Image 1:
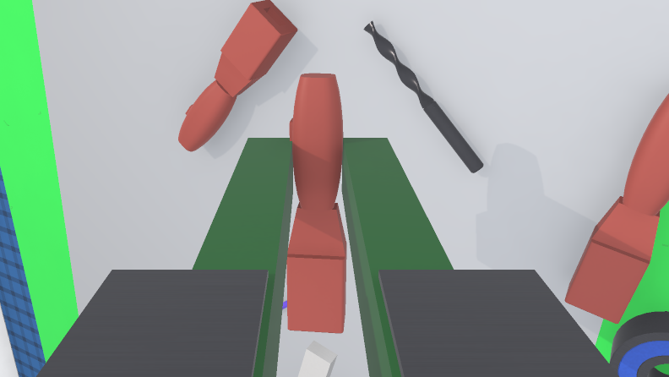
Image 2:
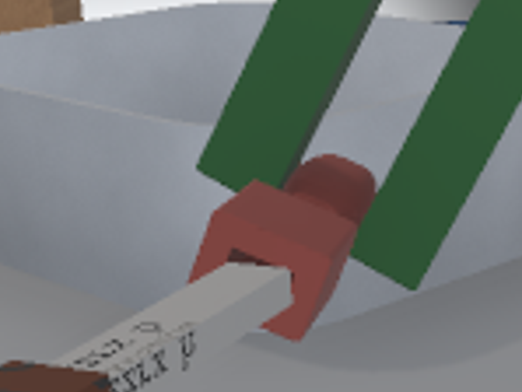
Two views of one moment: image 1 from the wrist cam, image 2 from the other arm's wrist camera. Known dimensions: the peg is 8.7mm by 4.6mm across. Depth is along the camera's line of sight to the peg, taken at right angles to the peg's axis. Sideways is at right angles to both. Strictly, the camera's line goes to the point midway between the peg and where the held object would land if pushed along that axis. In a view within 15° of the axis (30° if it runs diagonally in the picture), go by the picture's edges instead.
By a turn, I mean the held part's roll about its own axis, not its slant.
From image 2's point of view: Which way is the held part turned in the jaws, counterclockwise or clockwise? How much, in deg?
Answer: Counterclockwise, 6.3 deg

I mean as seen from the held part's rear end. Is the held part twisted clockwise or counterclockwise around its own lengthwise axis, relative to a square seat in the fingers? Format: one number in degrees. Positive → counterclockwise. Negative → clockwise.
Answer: -6.3

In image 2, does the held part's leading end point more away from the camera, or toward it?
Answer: Toward

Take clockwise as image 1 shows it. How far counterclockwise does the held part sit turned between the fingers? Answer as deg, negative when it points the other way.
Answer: -6.3
